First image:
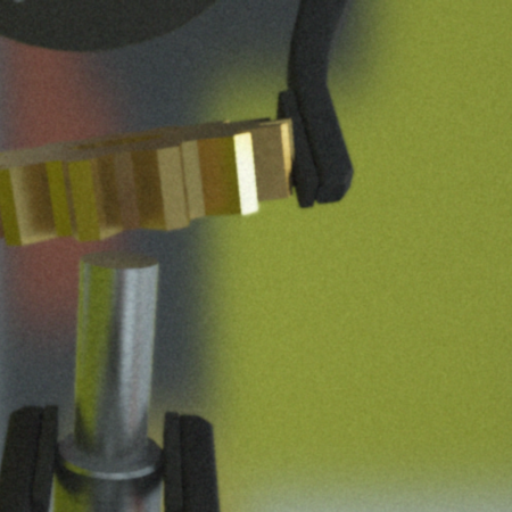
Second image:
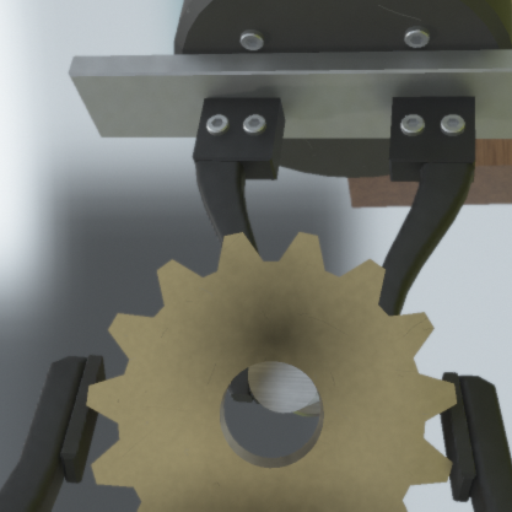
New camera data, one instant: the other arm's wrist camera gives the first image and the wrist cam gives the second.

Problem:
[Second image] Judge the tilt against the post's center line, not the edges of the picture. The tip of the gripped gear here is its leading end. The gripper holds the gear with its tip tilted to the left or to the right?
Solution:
The tip is tilted to the left.

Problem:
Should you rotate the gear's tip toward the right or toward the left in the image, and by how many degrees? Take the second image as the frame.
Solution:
Toward the right, 10°

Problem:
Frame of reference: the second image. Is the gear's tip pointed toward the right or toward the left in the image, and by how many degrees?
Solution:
Toward the left, 10°

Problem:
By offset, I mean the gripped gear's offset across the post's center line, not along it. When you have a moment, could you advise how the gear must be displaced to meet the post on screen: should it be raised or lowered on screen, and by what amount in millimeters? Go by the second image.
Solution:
Raised, 4.3 mm

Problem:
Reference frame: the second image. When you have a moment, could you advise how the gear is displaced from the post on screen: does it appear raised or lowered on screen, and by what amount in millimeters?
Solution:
Lowered, 4.3 mm
